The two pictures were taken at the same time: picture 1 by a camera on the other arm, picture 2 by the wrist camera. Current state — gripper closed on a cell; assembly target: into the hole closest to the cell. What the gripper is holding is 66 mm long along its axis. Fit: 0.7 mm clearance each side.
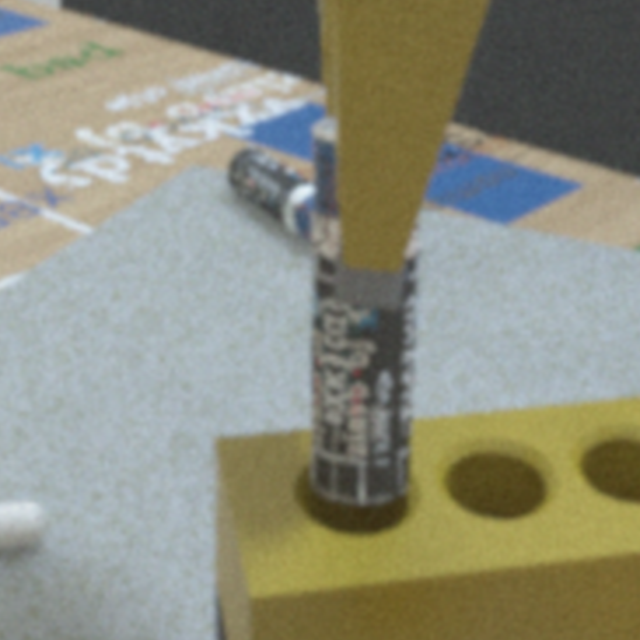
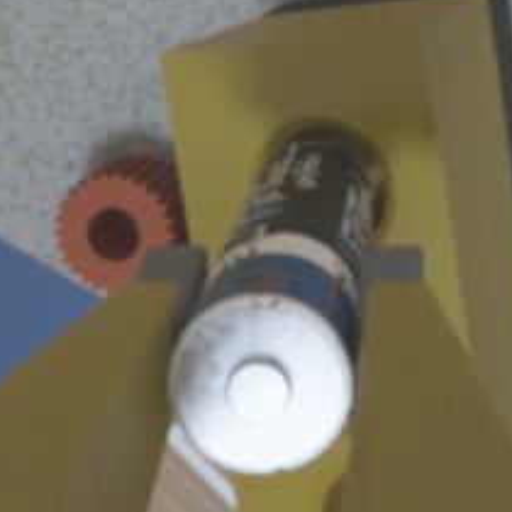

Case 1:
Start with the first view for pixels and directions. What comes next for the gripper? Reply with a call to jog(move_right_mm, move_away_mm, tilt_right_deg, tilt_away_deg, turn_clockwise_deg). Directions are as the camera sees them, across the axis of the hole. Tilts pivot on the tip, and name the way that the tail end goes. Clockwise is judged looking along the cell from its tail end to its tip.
jog(-0.4, 0.3, 3, -17, 0)
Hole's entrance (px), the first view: x=357, y=492
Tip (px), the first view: x=360, y=482
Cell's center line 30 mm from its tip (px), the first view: x=364, y=327
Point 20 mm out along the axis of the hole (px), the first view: x=363, y=407
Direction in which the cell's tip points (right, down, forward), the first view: [-0.02, 0.91, 0.42]
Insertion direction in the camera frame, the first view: [-0.05, 0.75, 0.66]
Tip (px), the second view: x=313, y=200
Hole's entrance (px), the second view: x=321, y=193
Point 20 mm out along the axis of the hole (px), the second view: x=267, y=234
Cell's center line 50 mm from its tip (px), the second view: x=276, y=329
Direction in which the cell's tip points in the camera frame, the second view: [0.00, -0.13, 0.99]
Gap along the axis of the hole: 0.0026 m
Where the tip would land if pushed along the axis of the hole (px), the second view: x=319, y=195
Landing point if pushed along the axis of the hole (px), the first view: x=359, y=493
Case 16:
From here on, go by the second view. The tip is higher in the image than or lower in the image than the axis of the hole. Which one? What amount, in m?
Lower, 0.0004 m
